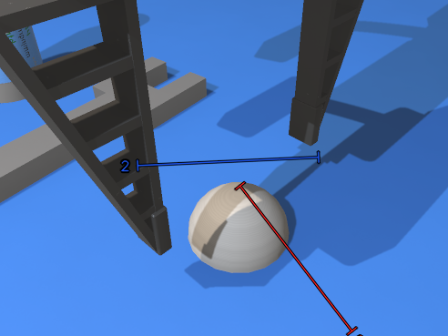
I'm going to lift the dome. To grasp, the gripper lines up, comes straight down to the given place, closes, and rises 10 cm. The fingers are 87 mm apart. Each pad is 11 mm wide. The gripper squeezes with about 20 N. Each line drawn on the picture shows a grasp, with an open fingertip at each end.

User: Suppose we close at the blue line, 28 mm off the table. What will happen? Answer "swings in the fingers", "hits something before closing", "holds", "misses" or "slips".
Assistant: misses
